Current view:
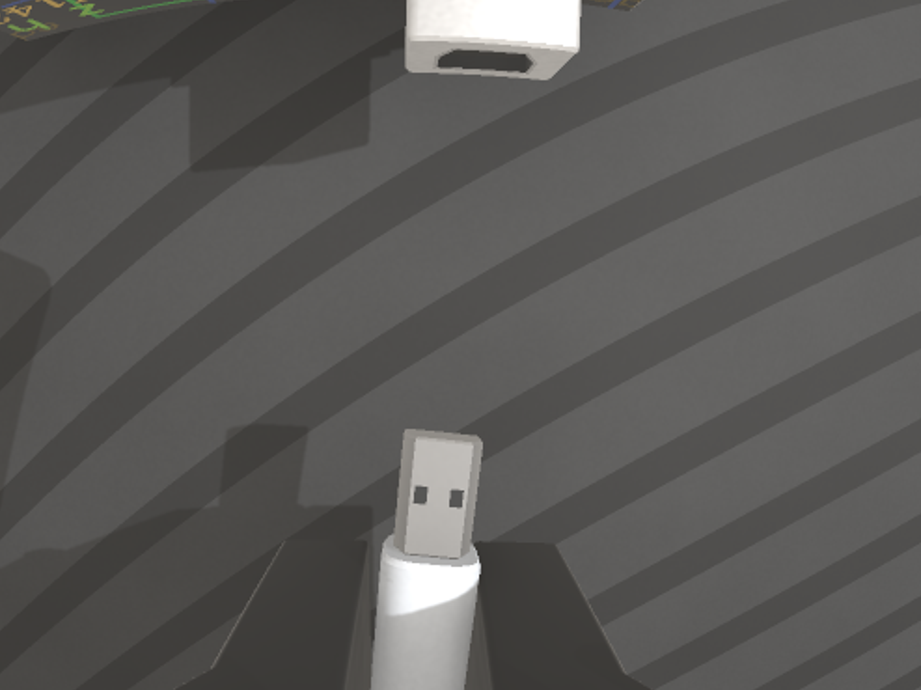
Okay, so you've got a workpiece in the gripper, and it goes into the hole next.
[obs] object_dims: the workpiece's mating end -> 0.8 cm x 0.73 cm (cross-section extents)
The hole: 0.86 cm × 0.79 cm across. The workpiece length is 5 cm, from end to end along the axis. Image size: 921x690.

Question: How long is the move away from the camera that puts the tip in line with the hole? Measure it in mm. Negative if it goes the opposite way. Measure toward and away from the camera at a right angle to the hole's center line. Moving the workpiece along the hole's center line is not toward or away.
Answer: 1
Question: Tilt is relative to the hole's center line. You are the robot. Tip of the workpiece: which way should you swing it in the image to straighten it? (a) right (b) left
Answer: b
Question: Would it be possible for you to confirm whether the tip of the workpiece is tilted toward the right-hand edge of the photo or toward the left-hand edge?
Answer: It is tilted toward the right-hand edge.
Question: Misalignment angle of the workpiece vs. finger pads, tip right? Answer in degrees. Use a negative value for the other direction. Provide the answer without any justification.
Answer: 5
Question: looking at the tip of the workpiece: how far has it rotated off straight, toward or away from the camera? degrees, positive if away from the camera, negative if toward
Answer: +9°
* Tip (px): (443, 435)
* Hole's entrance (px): (485, 60)
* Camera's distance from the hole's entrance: 7.4 cm
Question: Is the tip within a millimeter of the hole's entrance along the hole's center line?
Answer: No
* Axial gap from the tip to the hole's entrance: 38 mm
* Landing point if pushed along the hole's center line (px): (454, 57)
